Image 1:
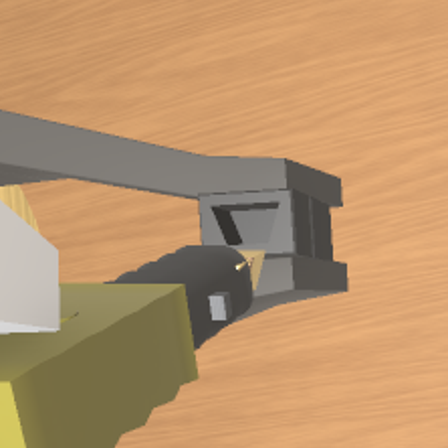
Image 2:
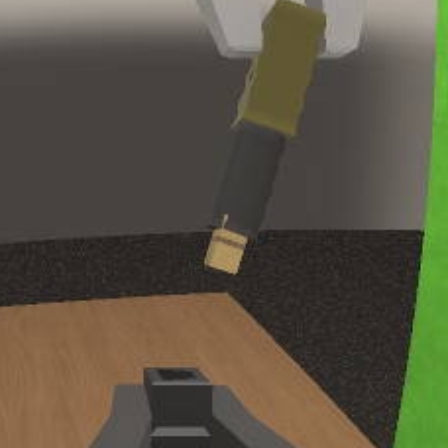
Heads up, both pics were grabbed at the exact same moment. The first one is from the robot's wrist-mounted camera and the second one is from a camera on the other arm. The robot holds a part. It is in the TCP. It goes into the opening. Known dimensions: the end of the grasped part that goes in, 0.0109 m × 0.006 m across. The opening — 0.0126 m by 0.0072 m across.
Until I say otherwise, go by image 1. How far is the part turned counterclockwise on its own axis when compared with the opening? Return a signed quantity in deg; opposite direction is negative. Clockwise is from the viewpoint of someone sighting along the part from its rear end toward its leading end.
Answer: -4
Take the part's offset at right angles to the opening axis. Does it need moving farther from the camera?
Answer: Yes.
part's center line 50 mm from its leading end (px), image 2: (285, 50)
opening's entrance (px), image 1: (246, 223)
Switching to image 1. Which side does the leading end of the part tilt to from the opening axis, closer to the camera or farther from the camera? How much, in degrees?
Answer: farther, 5 degrees
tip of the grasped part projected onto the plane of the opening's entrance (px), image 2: (216, 369)
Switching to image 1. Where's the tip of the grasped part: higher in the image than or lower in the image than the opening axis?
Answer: lower
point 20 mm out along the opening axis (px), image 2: (179, 275)
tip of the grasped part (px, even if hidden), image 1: (232, 269)
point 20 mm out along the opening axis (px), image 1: (192, 209)
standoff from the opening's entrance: 21 mm
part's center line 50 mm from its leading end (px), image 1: (14, 399)
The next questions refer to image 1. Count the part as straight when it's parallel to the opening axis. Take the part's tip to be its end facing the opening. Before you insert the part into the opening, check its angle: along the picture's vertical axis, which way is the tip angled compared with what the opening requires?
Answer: Up
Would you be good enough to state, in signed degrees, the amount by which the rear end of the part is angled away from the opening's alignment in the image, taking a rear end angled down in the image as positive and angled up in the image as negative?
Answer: +16°
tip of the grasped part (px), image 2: (220, 269)
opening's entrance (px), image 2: (176, 374)
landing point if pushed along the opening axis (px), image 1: (284, 275)
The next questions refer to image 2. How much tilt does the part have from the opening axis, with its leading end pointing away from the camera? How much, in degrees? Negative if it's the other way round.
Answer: -3
